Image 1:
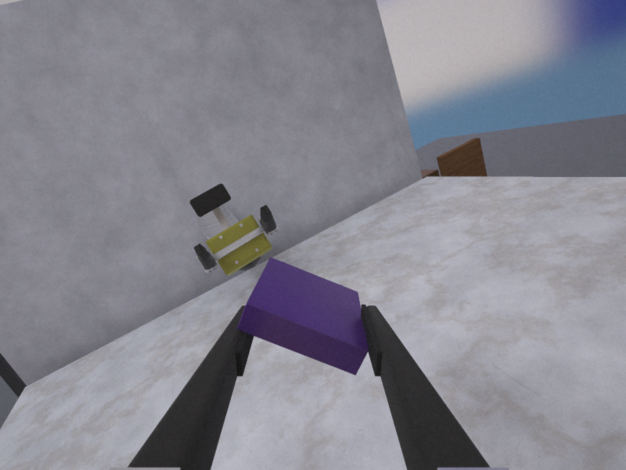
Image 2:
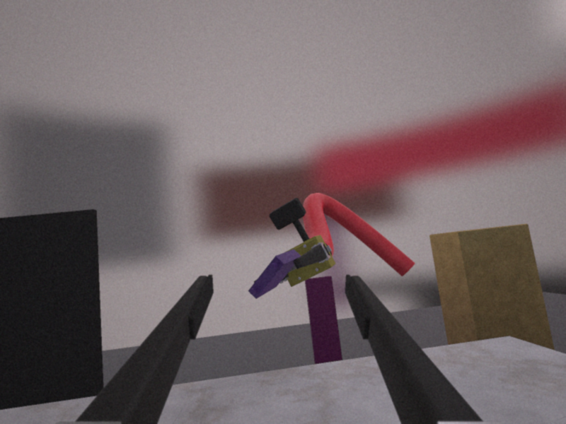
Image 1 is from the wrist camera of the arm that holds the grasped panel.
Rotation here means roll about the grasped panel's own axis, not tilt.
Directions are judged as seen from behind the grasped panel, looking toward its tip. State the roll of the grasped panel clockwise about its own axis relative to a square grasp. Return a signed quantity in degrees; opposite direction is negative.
22
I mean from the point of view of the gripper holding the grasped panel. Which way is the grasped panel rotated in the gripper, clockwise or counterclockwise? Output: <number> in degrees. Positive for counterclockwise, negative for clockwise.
-22
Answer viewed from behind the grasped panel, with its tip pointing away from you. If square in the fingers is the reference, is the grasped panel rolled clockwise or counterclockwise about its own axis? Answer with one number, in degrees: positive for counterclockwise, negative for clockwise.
-22
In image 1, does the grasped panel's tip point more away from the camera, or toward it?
away
